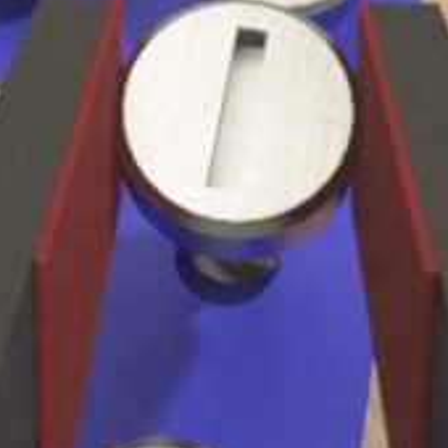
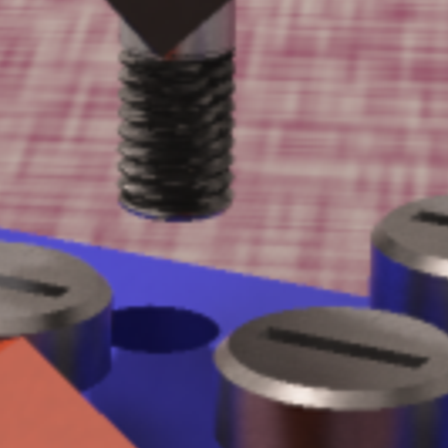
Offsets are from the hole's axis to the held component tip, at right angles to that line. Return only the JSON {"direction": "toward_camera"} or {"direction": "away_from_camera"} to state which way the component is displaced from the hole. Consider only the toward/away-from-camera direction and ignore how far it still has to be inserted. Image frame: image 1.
{"direction": "toward_camera"}
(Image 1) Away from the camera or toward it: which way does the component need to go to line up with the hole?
away
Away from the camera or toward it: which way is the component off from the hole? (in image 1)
toward
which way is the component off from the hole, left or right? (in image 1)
right
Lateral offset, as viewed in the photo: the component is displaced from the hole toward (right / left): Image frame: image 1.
Right
